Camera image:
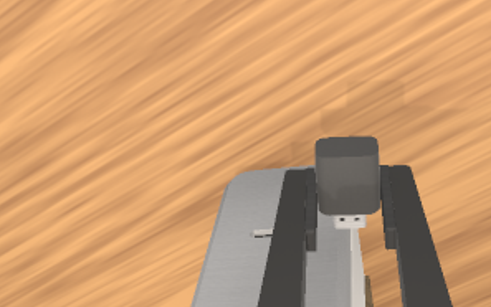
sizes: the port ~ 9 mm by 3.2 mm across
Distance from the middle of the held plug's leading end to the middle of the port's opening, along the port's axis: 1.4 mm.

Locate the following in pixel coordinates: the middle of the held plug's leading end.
(349, 225)
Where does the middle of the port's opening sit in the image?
(266, 233)
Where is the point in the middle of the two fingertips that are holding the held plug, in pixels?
(347, 175)
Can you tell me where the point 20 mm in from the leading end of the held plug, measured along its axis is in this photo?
(347, 162)
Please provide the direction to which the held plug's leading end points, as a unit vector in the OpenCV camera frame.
[0.08, 0.82, 0.56]
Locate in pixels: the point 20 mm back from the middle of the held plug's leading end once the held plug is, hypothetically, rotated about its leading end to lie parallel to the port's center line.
(340, 158)
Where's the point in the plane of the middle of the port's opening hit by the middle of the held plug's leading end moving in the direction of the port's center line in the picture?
(350, 230)
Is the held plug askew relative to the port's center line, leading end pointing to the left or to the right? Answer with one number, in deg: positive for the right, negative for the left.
-4
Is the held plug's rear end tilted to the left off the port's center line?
No
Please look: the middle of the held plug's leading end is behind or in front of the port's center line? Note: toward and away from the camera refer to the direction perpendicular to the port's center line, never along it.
In front
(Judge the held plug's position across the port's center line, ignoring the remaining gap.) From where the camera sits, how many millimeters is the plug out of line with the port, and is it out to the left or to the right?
21 mm, to the right
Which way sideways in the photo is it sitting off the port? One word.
right
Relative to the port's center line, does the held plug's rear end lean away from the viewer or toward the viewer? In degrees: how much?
Toward, 6°
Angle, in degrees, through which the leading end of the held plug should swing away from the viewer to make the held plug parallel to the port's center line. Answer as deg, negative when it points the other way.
-6
